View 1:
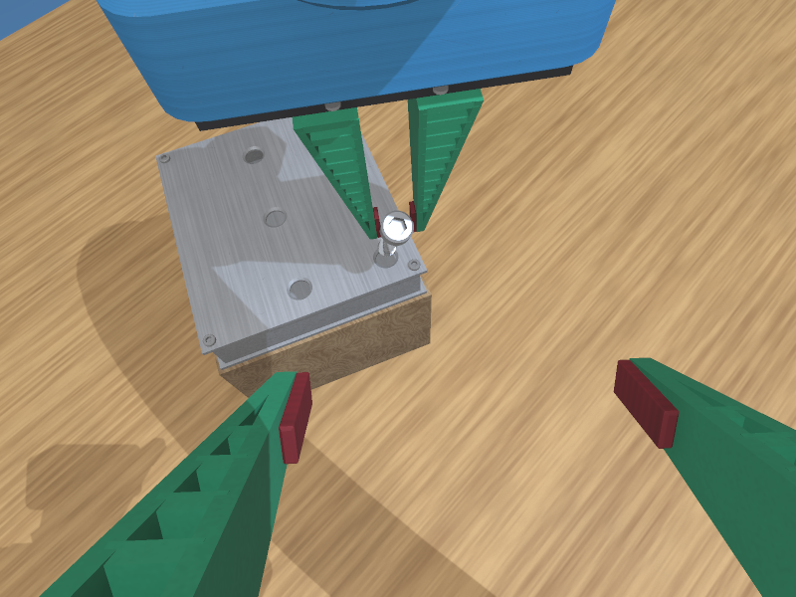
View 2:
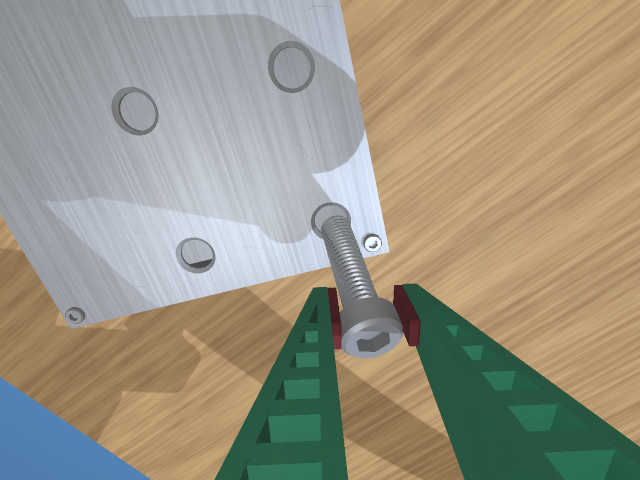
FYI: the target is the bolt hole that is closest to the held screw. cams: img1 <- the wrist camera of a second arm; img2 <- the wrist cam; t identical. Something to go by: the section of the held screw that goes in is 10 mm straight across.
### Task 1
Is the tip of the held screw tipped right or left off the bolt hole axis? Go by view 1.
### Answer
Left
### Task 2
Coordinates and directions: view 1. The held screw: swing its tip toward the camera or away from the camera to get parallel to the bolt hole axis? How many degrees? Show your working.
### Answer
Tip at (386, 247)
30 mm back along its center line: (393, 234)
If it were straight, that would be at (382, 216)
The difference has a component of 16.4 px toward the camera
At about 1.7 px/mm, that's 16.4 / 1.7 = 9.6 mm
Its rear end leans asin(9.6 / 30) = 19° that way, so its tip points away from the camera
Answer: Toward, 19°
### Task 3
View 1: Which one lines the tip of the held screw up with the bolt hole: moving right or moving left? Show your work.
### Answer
Tip at (386, 247), bolt hole at (385, 256)
Gap along the axis ≈ 8.2 mm
Pushed straight in, it lands at (387, 255)
Its miss has a component of 1.6 px right
Scale that way ≈ 1.77 px/mm
Offset = 1.6 / 1.77 = 0.9 mm
Answer: Left
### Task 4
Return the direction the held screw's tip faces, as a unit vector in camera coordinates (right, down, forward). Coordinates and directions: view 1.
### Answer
[-0.14, 0.13, 0.98]
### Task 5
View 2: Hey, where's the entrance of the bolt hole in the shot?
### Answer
(331, 221)
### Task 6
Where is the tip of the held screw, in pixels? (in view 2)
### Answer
(335, 226)
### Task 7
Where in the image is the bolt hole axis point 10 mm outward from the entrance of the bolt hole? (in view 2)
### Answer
(332, 231)
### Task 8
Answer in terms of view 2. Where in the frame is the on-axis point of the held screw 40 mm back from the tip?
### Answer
(367, 324)
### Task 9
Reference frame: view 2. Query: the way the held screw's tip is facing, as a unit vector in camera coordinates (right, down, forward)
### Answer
[-0.17, -0.63, 0.76]
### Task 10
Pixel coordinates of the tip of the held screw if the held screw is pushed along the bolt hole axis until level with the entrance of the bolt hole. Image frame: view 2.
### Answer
(333, 219)
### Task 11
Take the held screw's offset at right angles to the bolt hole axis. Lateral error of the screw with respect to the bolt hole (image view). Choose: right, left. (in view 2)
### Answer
Right
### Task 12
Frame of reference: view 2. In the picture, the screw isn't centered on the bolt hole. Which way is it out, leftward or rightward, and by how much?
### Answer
Rightward, 1.1 mm
